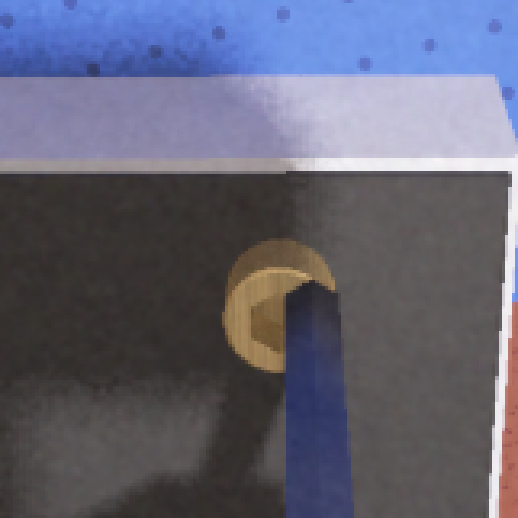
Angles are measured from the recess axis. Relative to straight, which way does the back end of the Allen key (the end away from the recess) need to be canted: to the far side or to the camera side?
Camera side
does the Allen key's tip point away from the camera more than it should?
no
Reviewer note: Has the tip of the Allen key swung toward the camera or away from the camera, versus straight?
The tip has swung 4° toward the camera.
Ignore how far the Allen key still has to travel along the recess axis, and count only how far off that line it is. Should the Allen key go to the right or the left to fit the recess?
It should go to the left.
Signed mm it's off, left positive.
-3.4 mm
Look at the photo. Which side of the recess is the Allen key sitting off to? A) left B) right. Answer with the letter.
B
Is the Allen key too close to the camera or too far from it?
Too close
